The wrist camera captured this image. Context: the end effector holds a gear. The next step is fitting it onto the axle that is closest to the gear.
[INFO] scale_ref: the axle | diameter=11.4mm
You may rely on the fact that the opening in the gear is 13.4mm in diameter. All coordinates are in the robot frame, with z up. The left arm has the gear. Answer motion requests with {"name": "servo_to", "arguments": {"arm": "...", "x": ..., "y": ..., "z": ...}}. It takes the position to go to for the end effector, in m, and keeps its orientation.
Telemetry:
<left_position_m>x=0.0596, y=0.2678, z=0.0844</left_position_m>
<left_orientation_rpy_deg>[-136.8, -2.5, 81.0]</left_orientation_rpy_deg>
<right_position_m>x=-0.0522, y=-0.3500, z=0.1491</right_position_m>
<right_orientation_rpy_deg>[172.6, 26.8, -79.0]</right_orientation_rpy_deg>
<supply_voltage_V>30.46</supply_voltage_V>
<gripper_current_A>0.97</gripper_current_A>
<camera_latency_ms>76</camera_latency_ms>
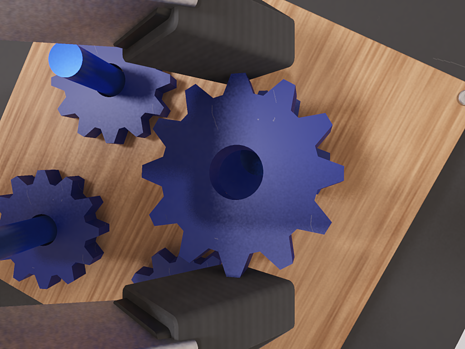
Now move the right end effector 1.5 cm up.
{"name": "servo_to", "arguments": {"arm": "right", "x": -0.0522, "y": -0.3500, "z": 0.1641}}
